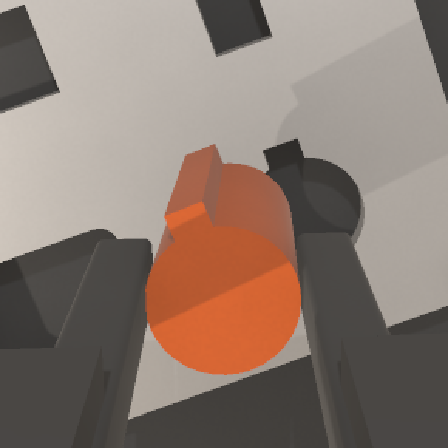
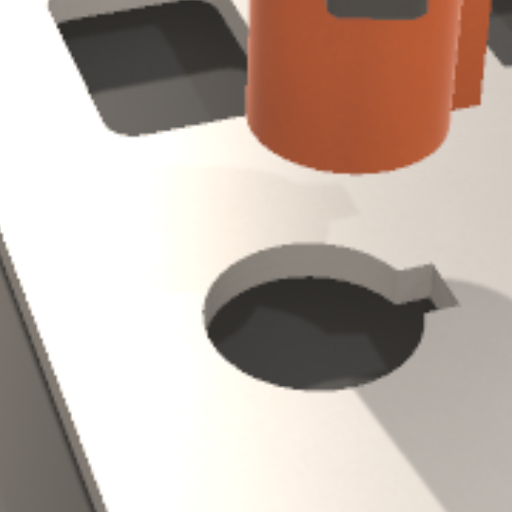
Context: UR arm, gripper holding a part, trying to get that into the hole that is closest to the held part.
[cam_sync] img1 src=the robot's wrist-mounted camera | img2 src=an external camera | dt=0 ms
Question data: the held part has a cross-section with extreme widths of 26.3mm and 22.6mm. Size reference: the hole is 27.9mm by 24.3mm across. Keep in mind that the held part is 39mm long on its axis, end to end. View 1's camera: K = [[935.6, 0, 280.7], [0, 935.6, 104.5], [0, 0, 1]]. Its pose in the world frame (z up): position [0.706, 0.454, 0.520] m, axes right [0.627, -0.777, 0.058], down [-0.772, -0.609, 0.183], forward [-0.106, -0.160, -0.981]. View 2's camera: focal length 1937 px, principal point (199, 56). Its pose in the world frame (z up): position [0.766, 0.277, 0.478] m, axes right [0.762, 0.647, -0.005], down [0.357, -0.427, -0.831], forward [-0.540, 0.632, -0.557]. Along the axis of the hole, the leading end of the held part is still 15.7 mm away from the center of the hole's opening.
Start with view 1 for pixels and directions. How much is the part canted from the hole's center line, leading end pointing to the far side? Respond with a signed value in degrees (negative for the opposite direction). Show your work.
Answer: If it were straight, the part would be seen about 18° from end-on
It's seen about 17° from end-on
Its back end leans 18 - 17 = 1° to the near side, so its leading end points to the far side
Answer: +1

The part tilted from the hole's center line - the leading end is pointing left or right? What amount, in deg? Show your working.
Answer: Leading end at (230, 222)
30 mm back along its center line: (225, 279)
If it were straight, that would be at (232, 282)
The difference has a component of 6.2 px left
At about 6.5 px/mm, that's 6.2 / 6.5 = 1.0 mm
Its back end leans asin(1.0 / 30) = 2° that way, so its leading end points right
Answer: right, 2 deg

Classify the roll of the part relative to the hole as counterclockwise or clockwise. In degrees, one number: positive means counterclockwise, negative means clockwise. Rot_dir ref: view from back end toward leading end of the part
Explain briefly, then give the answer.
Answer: Across its leading end, its midline runs from (175, 244) to (287, 200)
Matched to the hole, that would run from (174, 242) to (287, 202)
So it's rolled about 2° counterclockwise
Answer: +2

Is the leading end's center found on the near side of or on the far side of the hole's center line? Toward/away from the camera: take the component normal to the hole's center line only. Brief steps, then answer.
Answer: View 1: leading end at (230, 222), hole at (305, 215)
View 2: leading end at (347, 115), hole at (313, 313)
Let g be the gap along the axis, d the offset away from view 1's camera, and s the offset to the right in view 1
s ≈ -14.5 mm
In view 1 it looks -2.4 mm out along the axis: 0.31 g + 0.94 d + 0.12 s = -2.4
In view 2 it looks 22.0 mm out along the axis: 0.75 g - 0.13 d - 0.65 s = 22.0
Solving: g = 15.7 mm, d = -5.9 mm
Answer: near side
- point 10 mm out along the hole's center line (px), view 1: (309, 230)
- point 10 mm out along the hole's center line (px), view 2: (316, 242)
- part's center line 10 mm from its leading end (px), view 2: (352, 38)
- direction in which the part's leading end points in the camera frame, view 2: [-0.01, 0.85, 0.53]
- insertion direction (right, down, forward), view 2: [0.00, 0.83, 0.56]
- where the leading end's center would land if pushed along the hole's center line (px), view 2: (342, 226)
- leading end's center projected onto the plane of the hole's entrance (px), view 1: (230, 198)

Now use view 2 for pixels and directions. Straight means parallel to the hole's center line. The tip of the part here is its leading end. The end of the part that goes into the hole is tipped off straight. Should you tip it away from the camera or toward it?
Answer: away

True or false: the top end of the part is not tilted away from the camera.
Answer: False
